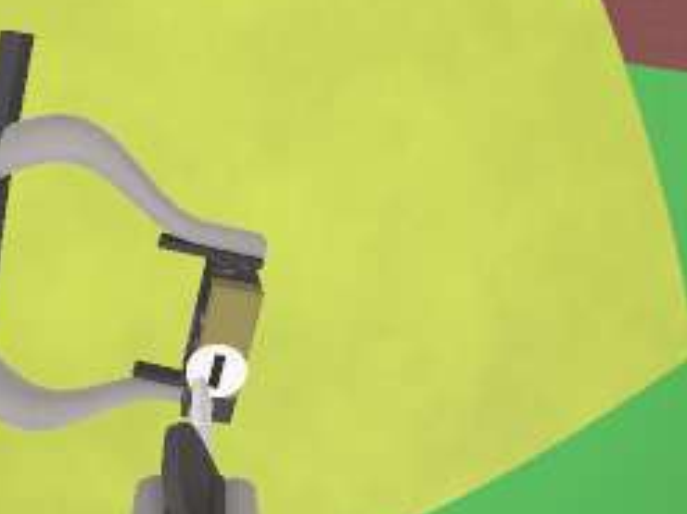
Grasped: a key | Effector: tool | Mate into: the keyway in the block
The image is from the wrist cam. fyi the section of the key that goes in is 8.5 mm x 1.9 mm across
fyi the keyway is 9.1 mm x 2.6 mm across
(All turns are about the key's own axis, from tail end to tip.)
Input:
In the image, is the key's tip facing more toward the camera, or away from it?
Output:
Away

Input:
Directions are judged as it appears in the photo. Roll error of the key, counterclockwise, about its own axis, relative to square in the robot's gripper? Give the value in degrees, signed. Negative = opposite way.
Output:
23

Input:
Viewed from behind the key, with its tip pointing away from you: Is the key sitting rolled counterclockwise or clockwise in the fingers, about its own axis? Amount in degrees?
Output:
Counterclockwise, 23°

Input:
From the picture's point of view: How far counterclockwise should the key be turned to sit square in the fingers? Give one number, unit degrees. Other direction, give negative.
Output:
-23

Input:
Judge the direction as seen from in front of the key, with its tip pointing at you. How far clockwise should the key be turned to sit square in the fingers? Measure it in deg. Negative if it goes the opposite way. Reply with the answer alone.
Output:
-23
